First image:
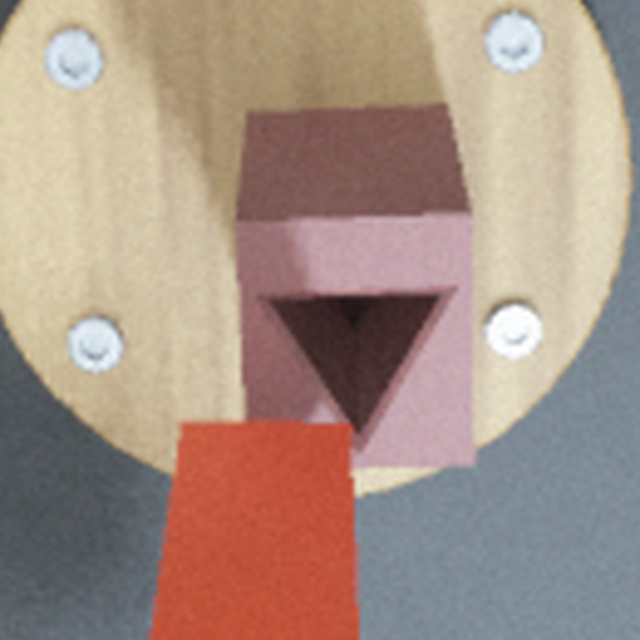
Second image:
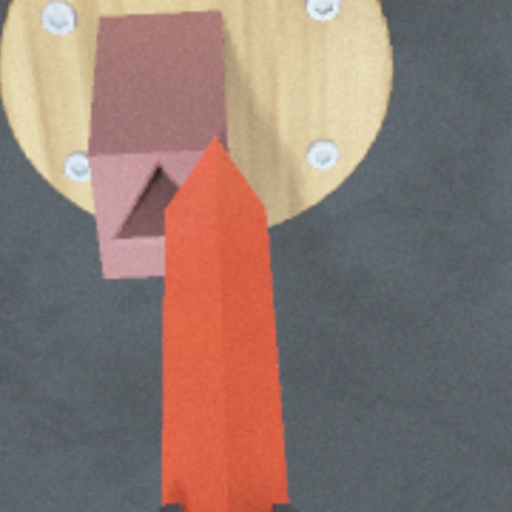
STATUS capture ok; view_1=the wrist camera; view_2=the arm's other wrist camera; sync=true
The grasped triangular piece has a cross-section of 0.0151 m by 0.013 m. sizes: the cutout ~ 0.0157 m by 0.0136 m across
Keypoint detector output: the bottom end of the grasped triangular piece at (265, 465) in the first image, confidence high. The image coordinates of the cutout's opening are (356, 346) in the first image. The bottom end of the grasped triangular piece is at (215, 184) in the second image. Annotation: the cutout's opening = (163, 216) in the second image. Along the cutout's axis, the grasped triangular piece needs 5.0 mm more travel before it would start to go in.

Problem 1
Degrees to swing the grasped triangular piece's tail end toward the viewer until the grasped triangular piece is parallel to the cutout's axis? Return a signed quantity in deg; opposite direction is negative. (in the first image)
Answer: 0.0
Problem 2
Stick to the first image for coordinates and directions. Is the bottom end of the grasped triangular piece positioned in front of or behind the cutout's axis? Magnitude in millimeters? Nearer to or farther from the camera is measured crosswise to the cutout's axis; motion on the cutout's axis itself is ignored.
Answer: 9.5 mm behind
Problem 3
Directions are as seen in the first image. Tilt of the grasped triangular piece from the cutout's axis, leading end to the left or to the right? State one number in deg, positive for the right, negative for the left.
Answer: 0.0
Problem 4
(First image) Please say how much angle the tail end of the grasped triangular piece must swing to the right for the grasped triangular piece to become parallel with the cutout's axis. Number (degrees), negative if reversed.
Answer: 0.0
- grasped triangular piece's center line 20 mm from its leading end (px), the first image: (261, 555)
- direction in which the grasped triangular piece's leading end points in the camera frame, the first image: [0.03, -0.41, 0.91]
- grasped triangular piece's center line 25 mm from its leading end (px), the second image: (219, 293)
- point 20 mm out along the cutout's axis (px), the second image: (162, 300)
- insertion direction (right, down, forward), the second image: [-0.03, -0.69, 0.73]
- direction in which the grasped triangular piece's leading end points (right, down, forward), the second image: [-0.03, -0.69, 0.73]
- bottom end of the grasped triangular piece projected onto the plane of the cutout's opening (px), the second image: (214, 164)
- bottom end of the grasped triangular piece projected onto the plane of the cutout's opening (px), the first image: (266, 445)
